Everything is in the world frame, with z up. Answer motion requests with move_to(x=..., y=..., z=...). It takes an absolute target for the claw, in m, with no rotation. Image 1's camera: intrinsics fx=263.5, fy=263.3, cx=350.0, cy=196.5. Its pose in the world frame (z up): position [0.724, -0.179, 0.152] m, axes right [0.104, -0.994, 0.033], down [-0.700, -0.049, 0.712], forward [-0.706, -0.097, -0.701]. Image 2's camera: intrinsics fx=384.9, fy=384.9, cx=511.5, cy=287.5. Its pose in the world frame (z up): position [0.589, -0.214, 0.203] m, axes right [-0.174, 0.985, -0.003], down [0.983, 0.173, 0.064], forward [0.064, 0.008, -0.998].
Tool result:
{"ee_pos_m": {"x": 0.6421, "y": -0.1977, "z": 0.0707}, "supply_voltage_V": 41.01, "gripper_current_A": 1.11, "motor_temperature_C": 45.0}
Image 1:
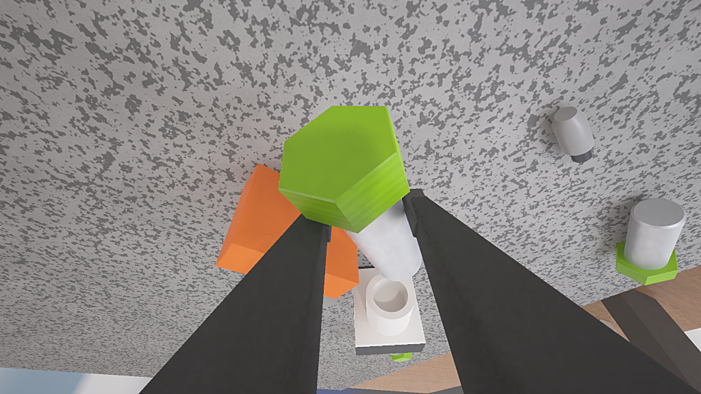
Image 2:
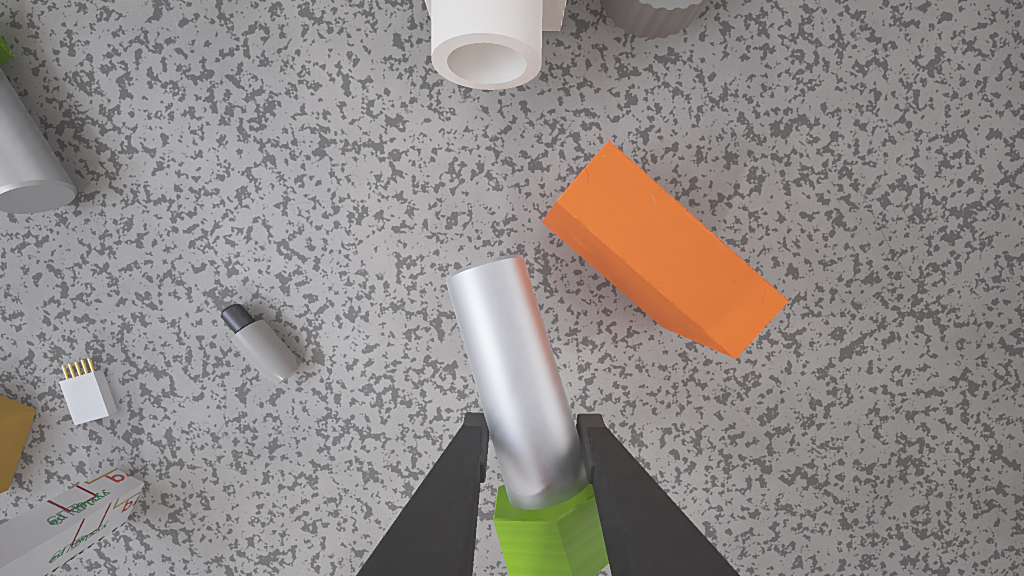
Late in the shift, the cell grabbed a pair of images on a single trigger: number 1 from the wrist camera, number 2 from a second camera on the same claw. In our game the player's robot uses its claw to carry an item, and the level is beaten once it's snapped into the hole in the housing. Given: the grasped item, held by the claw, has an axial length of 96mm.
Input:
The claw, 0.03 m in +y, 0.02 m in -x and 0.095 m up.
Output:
move_to(x=0.6221, y=-0.1677, z=0.1657)
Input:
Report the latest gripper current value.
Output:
1.11 A
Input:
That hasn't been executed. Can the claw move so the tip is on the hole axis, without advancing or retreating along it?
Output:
move_to(x=0.6422, y=-0.1981, z=0.0601)
